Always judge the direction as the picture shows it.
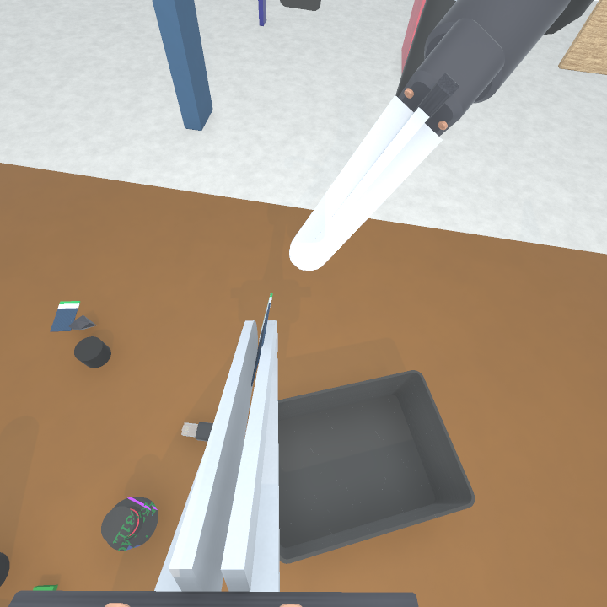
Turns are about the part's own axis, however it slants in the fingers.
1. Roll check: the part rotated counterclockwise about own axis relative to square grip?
no

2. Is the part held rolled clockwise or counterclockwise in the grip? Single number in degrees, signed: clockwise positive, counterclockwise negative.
15.7

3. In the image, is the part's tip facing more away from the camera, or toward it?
away
